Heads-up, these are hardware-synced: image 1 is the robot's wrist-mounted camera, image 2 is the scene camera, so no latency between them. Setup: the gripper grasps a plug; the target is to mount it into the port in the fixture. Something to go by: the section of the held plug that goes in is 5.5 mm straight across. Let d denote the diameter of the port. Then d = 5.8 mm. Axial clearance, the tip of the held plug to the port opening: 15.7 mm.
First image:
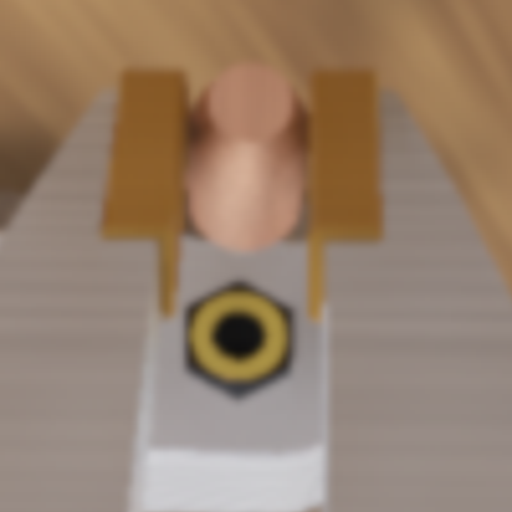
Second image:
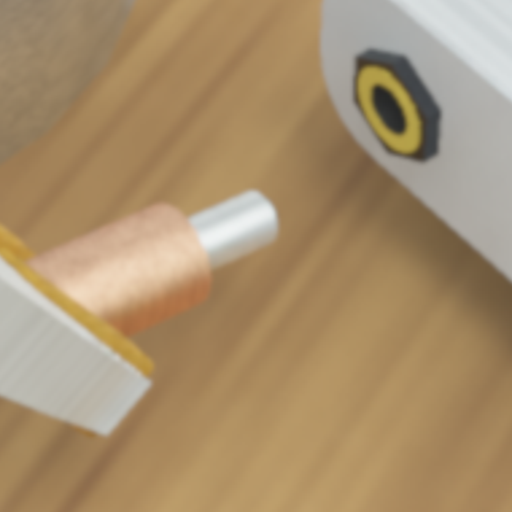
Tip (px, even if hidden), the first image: (242, 228)
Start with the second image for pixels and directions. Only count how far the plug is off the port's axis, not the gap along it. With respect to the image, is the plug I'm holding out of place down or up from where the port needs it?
down
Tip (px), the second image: (265, 214)
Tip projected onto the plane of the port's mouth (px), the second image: (387, 143)
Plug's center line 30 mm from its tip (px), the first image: (249, 131)
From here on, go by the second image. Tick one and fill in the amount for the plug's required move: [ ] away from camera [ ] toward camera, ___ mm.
Toward camera, 3.8 mm
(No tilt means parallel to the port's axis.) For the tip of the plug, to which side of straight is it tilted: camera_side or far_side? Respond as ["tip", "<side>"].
["tip", "far_side"]
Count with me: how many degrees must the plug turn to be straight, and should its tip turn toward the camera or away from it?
7.7 degrees, toward the camera.
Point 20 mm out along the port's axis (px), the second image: (229, 201)
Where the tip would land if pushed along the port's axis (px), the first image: (239, 293)
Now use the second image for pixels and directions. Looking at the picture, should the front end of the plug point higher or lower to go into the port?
higher
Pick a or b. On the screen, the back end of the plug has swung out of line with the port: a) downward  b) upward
b
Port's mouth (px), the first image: (239, 336)
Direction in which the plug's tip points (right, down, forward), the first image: [0.02, 0.24, 0.97]
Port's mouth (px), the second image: (389, 109)
